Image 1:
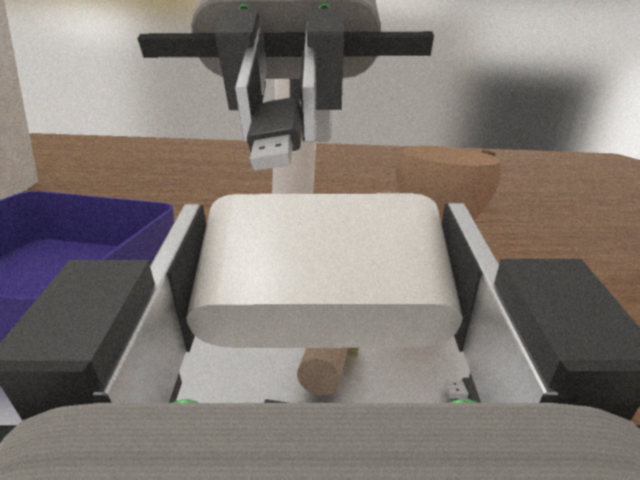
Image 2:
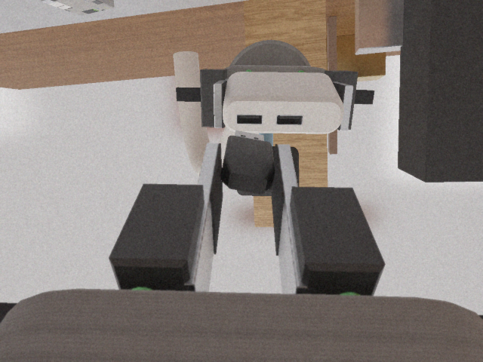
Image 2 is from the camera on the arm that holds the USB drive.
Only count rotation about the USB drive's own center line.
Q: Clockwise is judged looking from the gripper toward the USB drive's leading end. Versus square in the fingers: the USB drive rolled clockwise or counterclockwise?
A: clockwise

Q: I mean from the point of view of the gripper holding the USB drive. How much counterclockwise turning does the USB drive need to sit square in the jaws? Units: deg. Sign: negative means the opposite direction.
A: 10

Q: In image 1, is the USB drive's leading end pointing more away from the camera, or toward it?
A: toward
